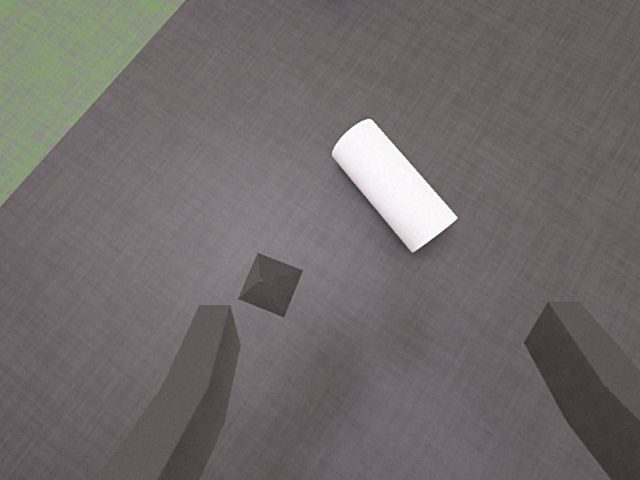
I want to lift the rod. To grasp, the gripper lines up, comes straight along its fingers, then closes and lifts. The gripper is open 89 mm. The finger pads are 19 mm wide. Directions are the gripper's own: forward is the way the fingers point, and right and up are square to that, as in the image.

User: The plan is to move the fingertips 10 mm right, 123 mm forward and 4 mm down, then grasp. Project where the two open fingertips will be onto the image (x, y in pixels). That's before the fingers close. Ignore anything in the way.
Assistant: (293, 157) and (445, 155)

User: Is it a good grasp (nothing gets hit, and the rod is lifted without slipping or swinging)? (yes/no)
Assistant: no

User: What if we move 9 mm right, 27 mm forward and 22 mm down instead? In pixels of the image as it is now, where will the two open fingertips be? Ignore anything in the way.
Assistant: (280, 303) and (503, 301)

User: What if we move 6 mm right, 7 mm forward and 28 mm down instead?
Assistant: (269, 358) and (513, 356)

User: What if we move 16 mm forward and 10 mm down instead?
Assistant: (249, 306) and (502, 304)
